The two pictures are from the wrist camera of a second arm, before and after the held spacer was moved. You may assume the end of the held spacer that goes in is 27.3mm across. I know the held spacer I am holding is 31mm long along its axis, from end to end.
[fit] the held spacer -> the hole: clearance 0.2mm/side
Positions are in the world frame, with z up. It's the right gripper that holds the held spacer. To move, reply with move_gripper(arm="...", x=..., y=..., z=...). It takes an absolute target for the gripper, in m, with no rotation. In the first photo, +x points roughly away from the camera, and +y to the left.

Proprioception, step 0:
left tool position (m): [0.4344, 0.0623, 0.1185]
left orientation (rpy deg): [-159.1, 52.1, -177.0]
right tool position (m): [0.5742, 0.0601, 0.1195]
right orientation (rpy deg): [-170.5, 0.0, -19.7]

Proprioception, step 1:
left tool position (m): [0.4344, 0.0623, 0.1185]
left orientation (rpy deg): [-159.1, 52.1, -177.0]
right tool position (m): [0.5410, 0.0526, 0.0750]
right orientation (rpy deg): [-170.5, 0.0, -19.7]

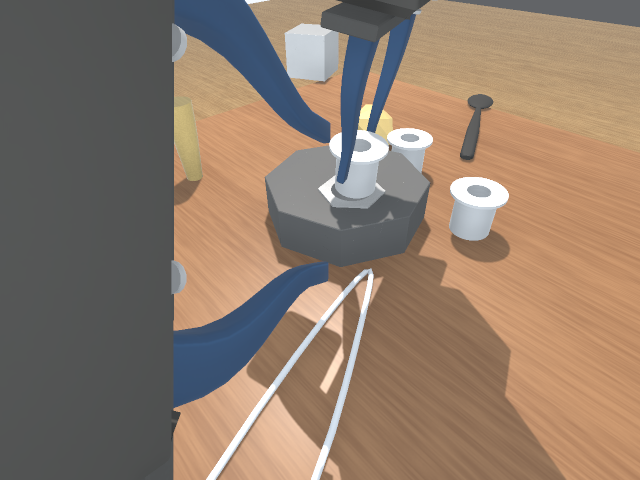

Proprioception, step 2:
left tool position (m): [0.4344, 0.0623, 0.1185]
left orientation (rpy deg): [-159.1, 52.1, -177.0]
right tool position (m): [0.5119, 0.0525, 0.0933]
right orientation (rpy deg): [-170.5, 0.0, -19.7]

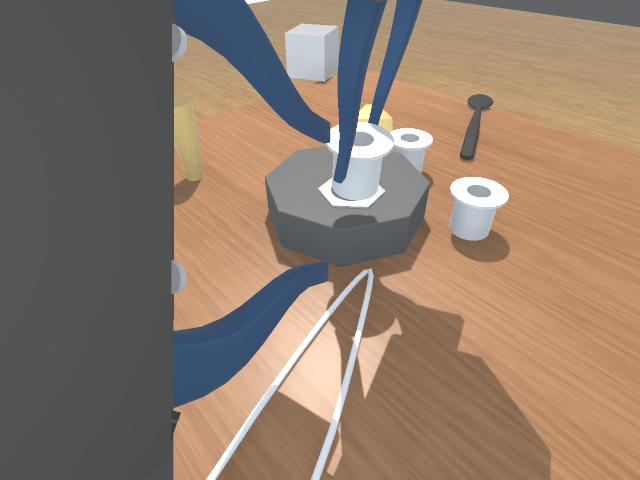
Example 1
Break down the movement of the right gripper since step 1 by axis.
[-0.0291, -0.0001, 0.0183]
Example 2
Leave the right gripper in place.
move_gripper(arm="right", x=0.5119, y=0.0525, z=0.0933)
